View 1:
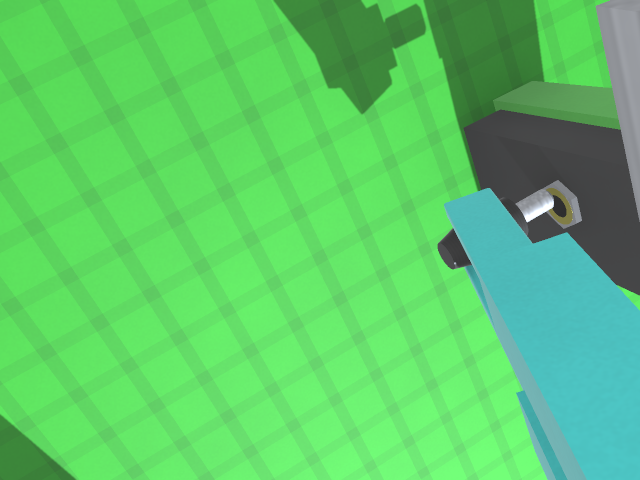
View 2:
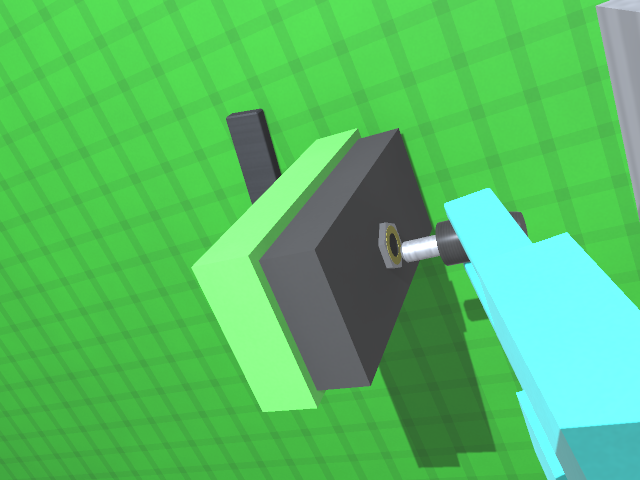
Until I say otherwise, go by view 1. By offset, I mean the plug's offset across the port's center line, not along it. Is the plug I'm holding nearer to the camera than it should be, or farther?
It's nearer than it should be.

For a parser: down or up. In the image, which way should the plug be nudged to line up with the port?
down

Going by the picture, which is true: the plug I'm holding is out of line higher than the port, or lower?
higher

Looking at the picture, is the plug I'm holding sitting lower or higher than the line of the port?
higher

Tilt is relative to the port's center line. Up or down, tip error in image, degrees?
Up 2°

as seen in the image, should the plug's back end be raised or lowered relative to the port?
it should be raised.
